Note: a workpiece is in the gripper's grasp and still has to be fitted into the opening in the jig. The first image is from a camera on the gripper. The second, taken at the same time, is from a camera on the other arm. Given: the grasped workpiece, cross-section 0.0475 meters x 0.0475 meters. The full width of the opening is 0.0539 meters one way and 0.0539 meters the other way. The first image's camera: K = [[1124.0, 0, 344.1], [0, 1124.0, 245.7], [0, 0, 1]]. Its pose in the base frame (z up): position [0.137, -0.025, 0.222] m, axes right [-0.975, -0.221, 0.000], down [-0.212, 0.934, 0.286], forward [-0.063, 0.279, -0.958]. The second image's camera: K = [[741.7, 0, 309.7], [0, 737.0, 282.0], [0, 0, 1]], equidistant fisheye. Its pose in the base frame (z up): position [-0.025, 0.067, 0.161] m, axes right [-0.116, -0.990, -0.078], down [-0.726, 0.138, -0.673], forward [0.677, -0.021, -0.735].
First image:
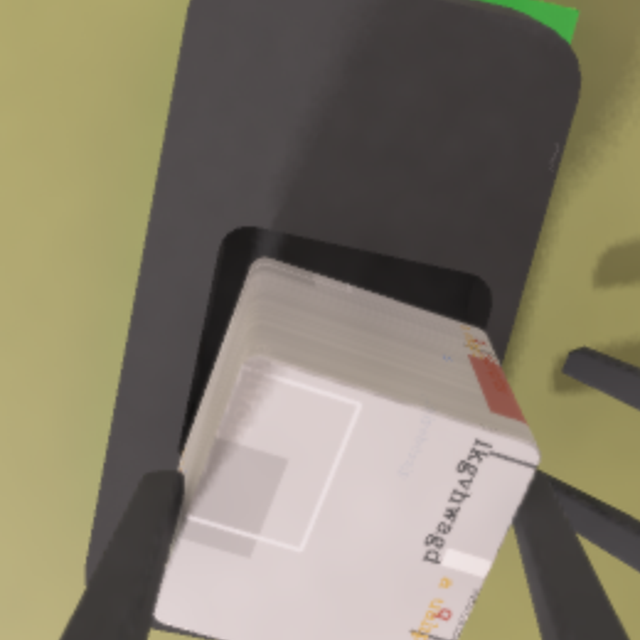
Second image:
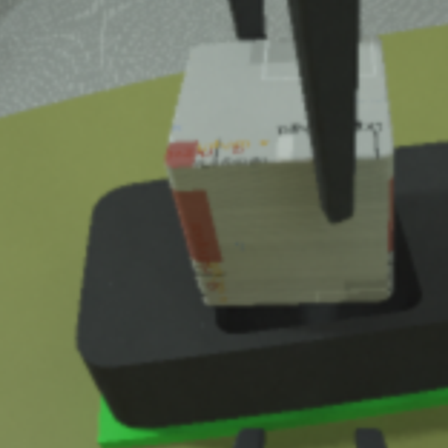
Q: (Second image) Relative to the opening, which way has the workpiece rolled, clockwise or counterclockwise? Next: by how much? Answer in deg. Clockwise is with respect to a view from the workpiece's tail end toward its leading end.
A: clockwise, 8°

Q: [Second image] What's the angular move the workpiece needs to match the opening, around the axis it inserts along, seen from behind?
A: 8 degrees counterclockwise
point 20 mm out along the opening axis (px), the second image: (303, 194)

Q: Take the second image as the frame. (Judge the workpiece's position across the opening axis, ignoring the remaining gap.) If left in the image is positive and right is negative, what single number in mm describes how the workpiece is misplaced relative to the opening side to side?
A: +2.5 mm

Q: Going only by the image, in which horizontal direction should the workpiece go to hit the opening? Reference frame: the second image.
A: Rightward
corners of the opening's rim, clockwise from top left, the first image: (224, 219), (499, 279), (431, 522), (173, 469)
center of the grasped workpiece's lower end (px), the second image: (298, 235)
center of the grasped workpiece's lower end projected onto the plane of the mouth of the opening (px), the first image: (332, 389)
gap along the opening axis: 0.0063 m
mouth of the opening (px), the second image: (309, 248)
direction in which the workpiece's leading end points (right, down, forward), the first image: [-0.05, -0.29, 0.95]
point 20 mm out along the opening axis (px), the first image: (331, 421)
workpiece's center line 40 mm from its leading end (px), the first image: (342, 510)
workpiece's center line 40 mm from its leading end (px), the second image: (284, 118)

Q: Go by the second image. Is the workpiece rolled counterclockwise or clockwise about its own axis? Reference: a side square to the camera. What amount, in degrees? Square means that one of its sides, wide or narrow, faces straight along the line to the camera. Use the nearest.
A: clockwise, 6°

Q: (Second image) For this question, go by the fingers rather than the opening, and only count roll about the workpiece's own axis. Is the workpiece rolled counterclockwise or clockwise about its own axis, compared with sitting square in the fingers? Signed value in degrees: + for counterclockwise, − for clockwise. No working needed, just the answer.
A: -20

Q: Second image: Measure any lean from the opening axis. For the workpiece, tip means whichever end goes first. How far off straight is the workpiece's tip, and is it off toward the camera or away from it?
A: 3°, away from the camera

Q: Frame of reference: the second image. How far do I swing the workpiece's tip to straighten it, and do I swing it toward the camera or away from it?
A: 3°, toward the camera

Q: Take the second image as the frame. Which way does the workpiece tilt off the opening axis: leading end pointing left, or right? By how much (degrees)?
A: 0°

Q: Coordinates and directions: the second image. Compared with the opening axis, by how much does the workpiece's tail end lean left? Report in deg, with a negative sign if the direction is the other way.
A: 0
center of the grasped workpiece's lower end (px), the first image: (331, 402)

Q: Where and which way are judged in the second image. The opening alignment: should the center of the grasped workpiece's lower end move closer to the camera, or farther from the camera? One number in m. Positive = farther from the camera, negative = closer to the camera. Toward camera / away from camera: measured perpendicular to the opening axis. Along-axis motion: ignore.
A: 0.0006
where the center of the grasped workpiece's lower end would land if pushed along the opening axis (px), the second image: (300, 251)
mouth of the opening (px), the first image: (332, 377)

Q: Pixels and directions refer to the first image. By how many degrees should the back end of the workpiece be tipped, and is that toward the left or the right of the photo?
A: 3°, toward the left.

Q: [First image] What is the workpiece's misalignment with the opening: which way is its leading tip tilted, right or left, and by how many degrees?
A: Left, 3 degrees
